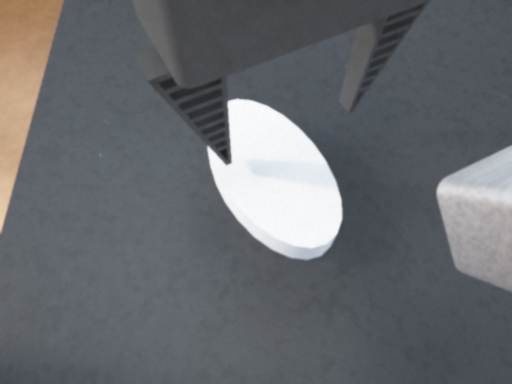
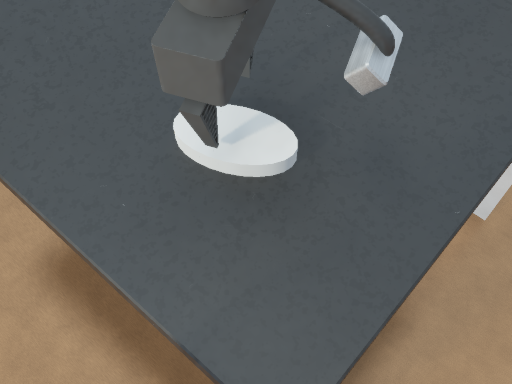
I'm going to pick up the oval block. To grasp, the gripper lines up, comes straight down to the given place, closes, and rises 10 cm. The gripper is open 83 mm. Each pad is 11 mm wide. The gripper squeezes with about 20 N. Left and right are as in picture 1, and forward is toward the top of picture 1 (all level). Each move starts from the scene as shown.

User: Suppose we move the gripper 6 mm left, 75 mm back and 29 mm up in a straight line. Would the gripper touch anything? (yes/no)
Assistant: no

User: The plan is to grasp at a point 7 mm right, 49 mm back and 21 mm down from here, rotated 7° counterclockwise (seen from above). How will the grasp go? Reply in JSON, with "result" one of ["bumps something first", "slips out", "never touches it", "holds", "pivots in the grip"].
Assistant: {"result": "holds"}

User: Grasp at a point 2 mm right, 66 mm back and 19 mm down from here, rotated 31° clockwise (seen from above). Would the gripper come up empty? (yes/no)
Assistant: yes

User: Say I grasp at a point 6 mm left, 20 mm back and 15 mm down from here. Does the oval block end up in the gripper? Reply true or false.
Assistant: true

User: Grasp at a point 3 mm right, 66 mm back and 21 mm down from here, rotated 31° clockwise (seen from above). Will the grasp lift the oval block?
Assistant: No.

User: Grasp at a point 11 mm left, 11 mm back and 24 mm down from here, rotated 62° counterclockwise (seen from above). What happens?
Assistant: A finger hits the oval block on the way in.

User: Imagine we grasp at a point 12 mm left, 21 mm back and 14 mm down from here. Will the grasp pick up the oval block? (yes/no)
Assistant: yes

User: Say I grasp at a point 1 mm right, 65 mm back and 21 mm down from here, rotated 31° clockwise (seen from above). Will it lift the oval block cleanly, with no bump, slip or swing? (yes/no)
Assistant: no

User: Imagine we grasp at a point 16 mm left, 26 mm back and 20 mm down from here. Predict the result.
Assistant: It's held firmly, and lifts cleanly.

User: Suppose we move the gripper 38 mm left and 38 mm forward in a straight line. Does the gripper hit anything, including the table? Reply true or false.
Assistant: false
